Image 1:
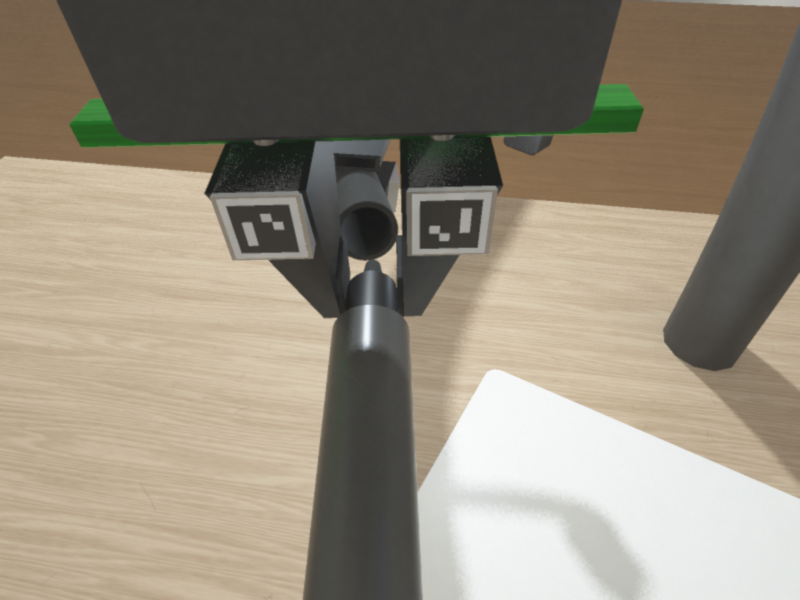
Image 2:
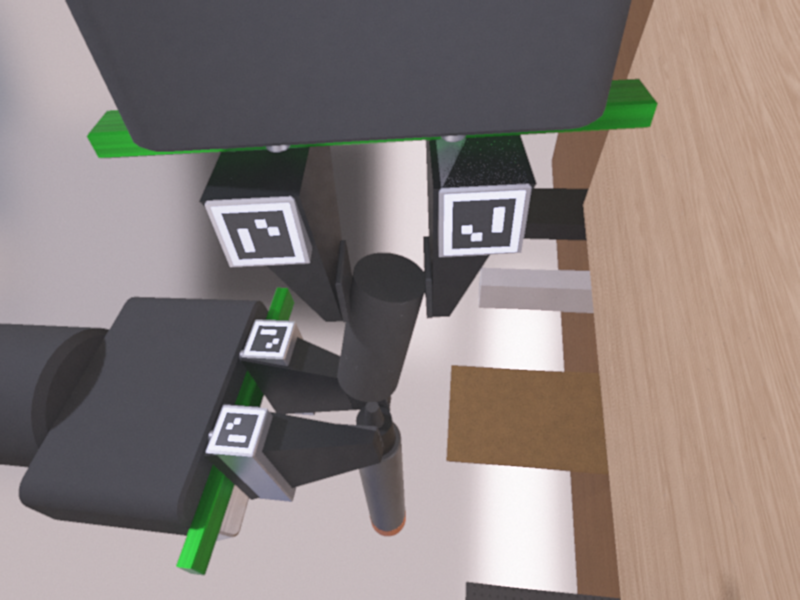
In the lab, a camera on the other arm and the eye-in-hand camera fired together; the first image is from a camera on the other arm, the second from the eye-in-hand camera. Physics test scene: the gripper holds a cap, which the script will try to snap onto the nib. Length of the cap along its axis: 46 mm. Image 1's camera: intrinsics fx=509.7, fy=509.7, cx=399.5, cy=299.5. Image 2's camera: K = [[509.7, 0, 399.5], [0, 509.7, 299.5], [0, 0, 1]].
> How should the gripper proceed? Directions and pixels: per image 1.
Swing the cap's rear end 8° right and 11° towards the camera, pivoting on its leading end. Shift the cap 2 mm right. Then guide it straight on.
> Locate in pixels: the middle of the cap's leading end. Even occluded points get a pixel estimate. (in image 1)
(366, 232)
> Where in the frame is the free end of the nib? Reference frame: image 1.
(372, 265)
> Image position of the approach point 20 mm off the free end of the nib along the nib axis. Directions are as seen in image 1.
(374, 228)
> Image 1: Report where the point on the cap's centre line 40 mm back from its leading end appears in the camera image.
(355, 191)
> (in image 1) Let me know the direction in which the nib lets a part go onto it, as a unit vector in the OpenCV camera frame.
[0.02, 0.67, -0.75]
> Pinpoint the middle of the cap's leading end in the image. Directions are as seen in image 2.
(368, 376)
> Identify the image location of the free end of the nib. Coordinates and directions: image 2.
(372, 406)
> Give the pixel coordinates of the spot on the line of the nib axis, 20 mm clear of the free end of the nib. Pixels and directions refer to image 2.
(367, 378)
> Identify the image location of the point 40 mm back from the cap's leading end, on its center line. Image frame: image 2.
(387, 291)
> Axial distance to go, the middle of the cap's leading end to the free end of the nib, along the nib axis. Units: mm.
17 mm
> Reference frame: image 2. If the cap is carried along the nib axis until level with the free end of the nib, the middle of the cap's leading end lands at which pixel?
(371, 400)
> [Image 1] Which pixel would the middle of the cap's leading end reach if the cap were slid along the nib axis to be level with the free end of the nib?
(365, 264)
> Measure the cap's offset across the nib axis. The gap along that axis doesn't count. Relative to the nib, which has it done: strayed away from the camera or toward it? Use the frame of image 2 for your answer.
away
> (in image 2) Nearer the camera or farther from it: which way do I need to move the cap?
Nearer the camera.
